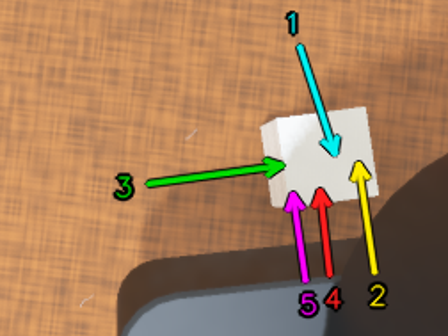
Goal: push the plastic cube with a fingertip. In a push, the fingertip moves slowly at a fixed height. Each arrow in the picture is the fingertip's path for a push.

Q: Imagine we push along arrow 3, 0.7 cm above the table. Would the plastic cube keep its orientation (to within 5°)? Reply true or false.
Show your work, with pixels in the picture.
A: The push goes from (148, 183) to (281, 165).
In the picture, it goes mostly right.
The center of mass is at (316, 159). Projected to the push's height, it's at (311, 159).
The push's line passes through the center of mass.
Pushing right, through the center of mass, slides it with almost no turn.
Answer: true
